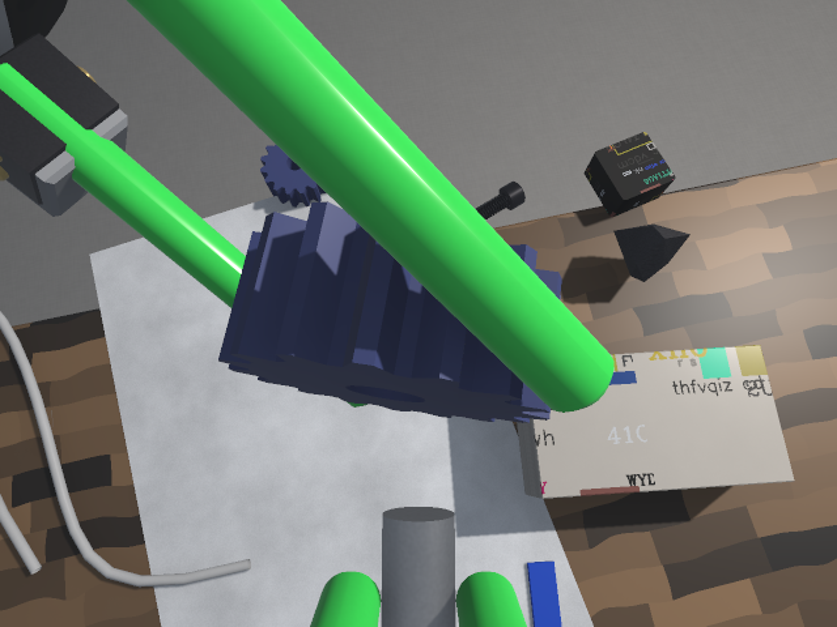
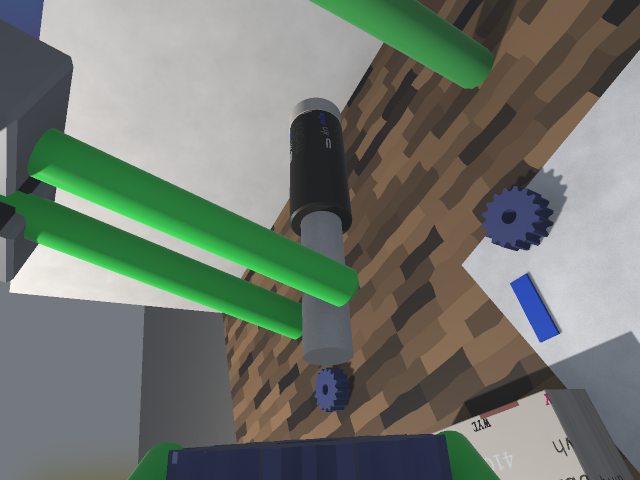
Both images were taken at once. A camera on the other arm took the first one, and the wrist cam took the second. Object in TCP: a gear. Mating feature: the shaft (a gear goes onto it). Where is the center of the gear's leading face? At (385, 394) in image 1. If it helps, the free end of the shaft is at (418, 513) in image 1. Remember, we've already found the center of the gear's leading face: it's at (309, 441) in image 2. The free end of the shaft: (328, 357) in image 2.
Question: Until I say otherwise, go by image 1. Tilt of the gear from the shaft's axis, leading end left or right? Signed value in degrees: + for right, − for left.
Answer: -9.3
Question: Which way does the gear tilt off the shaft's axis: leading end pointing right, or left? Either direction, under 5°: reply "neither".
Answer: Left
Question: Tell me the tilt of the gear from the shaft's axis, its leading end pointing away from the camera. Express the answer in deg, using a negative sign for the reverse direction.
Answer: -6.2
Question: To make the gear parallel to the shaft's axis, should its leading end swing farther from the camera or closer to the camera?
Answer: Farther
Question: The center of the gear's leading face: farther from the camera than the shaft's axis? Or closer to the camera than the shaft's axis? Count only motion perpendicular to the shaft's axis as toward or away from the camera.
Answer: Closer
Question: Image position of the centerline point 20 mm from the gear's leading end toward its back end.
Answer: (405, 281)
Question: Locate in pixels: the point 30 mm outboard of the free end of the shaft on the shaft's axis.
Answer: (418, 343)
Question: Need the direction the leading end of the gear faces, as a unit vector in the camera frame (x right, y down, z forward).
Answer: [-0.16, 0.95, -0.27]
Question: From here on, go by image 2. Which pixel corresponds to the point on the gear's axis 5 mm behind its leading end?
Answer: (310, 469)
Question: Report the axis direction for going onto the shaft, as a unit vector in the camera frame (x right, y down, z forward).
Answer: [-0.04, -0.81, 0.59]
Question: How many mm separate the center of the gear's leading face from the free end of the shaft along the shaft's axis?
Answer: 20.6 mm
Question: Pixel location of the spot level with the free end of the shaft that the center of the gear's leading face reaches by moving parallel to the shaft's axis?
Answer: (306, 343)
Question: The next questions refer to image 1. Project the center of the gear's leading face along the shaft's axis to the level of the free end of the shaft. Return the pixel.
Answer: (384, 525)
